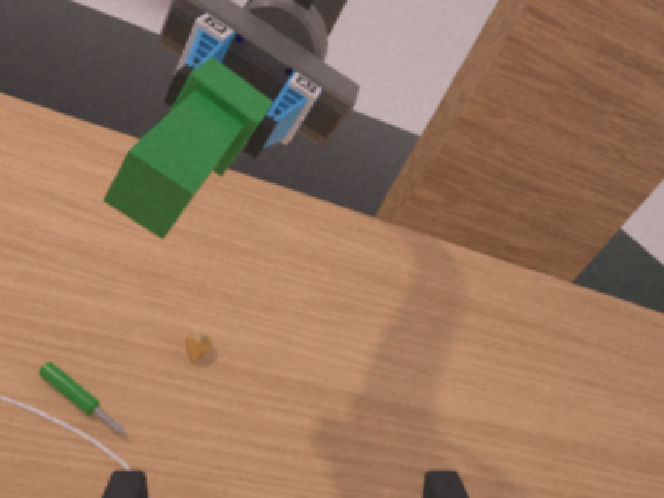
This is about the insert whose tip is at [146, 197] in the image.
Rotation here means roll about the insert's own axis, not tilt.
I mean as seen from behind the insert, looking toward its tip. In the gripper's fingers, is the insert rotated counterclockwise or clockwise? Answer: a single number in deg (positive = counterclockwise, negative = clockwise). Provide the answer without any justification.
5
